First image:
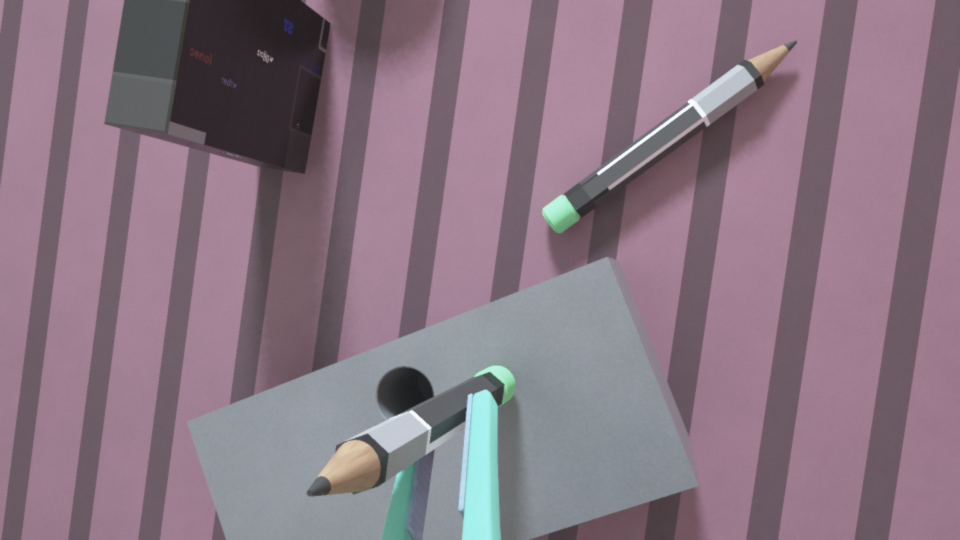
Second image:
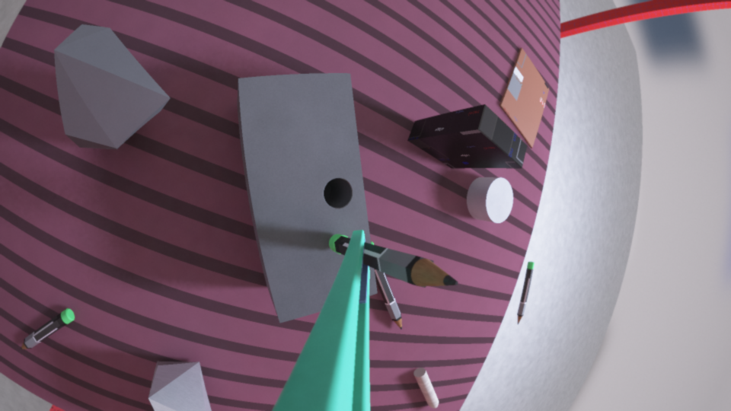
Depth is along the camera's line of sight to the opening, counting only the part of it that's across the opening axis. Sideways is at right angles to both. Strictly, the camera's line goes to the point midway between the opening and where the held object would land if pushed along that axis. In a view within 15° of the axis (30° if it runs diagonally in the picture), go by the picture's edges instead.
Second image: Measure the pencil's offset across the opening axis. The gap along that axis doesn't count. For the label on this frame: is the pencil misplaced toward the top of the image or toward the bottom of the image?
Bottom

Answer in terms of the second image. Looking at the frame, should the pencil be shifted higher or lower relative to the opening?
Higher

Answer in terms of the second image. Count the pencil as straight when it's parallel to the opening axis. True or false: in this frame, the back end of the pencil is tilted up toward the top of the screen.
True

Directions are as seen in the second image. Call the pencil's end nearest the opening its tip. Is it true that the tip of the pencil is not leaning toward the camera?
Yes
